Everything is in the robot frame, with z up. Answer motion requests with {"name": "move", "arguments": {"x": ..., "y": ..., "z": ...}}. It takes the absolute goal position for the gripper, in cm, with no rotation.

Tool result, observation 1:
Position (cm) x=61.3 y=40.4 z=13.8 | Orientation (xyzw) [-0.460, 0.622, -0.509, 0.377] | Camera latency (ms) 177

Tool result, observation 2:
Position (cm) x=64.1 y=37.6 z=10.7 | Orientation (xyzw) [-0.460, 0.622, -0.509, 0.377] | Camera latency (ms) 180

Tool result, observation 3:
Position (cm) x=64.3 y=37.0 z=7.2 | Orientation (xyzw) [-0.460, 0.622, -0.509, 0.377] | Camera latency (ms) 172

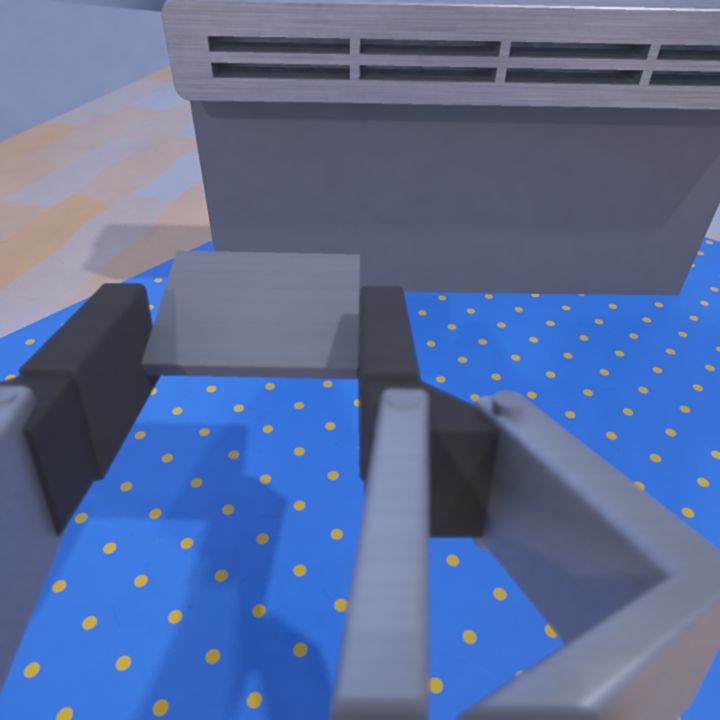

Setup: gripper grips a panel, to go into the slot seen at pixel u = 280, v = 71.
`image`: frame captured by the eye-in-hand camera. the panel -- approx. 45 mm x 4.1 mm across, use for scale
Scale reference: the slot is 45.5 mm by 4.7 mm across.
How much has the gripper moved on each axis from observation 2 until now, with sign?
x=0.2 y=-0.6 z=-3.5
